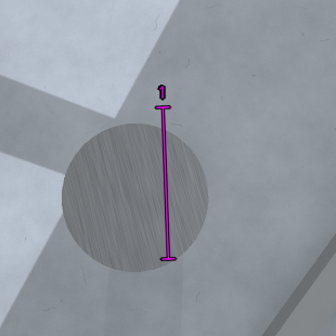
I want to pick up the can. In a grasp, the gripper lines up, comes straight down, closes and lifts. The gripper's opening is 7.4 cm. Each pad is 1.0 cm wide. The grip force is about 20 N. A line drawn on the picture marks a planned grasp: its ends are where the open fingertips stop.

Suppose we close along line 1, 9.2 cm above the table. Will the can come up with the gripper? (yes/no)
yes
